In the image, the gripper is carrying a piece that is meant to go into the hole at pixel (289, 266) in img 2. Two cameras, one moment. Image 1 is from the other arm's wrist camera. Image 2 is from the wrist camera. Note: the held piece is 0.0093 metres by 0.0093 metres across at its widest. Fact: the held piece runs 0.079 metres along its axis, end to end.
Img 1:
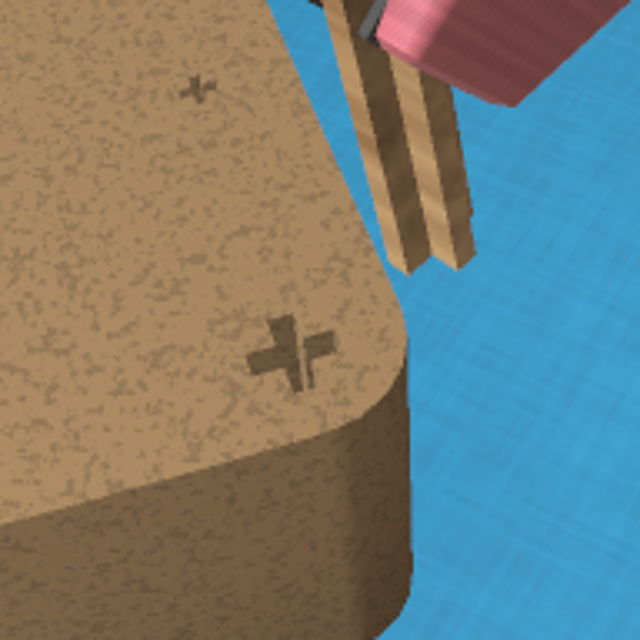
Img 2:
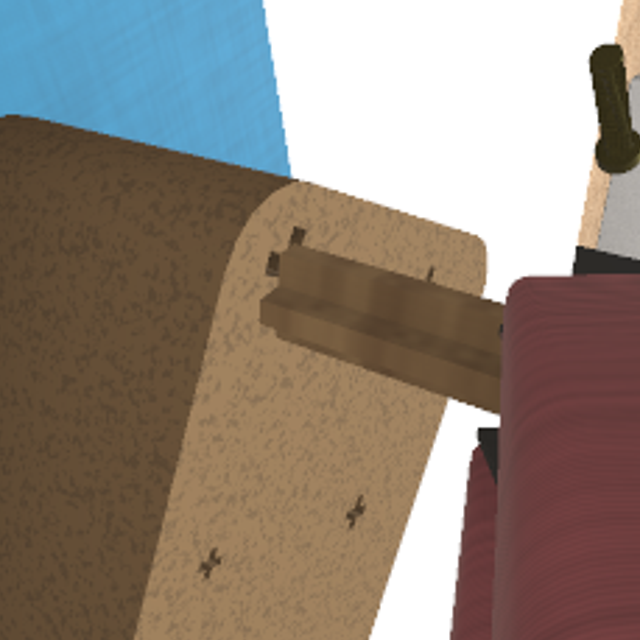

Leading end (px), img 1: [432, 240]
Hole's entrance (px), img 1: [293, 352]
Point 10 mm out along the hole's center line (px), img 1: [285, 291]
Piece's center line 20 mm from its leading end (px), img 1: [402, 100]
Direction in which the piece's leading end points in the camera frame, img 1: [0.12, 0.66, 0.74]
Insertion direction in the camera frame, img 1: [-0.01, 0.70, 0.71]
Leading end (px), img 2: [283, 291]
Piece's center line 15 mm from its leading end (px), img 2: [428, 337]
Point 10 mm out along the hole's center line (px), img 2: [360, 289]
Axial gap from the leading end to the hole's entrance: 10.0 mm
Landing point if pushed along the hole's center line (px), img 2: [207, 265]
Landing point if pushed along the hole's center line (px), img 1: [432, 302]
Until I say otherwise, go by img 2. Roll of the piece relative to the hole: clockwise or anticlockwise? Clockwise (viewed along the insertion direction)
Anticlockwise
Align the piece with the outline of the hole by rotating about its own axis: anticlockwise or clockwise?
Clockwise
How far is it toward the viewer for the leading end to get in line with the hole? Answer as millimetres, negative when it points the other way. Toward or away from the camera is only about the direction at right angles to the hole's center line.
-15.0
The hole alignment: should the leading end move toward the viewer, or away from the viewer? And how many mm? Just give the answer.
Away, 15.0 mm
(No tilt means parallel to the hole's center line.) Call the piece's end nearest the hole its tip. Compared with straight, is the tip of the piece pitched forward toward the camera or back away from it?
The tip is pitched forward toward the camera.
